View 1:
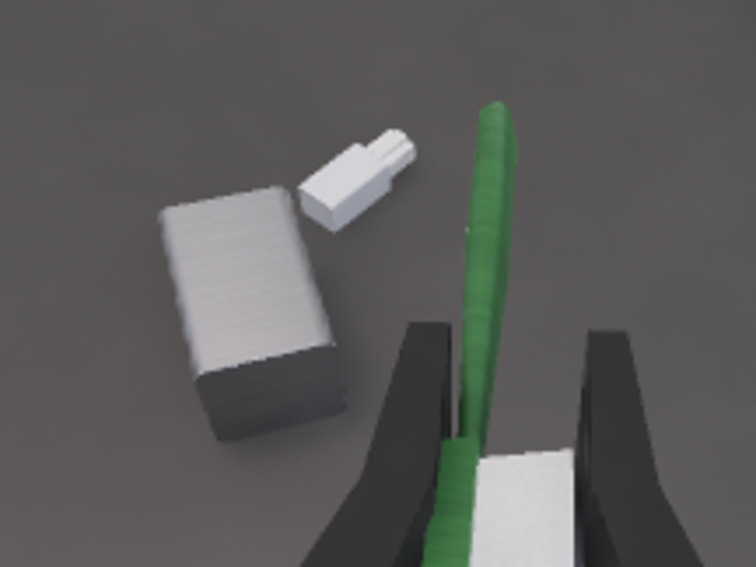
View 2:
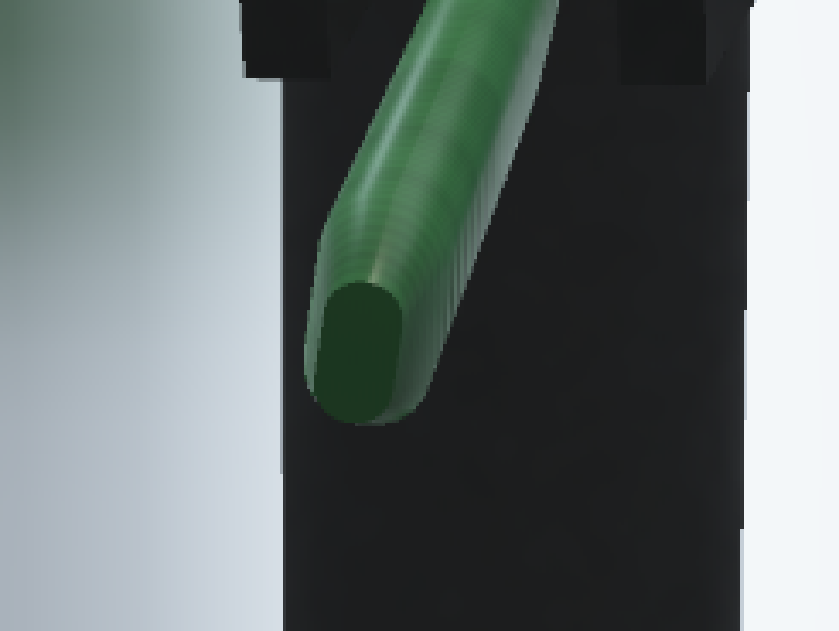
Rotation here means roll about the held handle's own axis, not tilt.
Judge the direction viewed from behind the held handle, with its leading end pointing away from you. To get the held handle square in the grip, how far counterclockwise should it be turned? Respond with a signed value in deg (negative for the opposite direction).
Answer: -11
